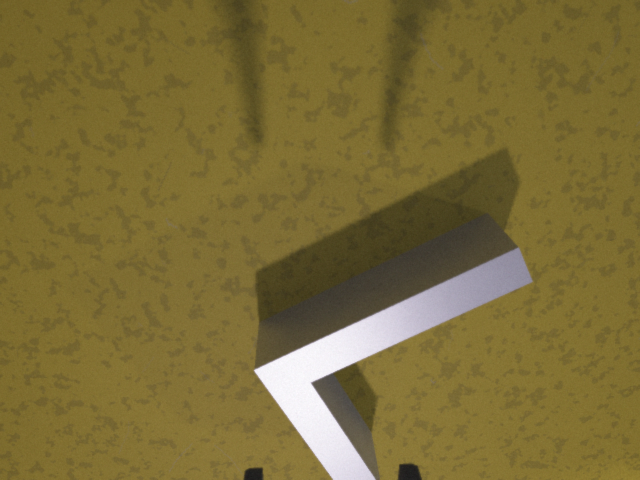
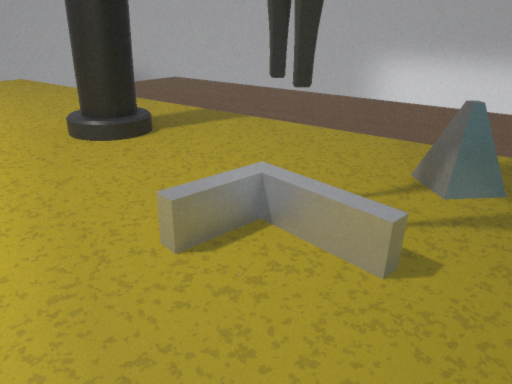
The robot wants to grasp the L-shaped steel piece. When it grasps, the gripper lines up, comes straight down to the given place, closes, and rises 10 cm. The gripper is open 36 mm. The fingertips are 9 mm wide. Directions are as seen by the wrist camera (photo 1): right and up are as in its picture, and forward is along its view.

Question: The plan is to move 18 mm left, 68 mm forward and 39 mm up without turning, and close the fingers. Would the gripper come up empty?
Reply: Yes

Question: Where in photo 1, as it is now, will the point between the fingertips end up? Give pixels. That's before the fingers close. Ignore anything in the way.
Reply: [281, 299]

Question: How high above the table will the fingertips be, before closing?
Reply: 6 mm

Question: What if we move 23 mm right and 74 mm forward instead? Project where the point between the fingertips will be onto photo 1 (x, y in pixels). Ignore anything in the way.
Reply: [383, 394]
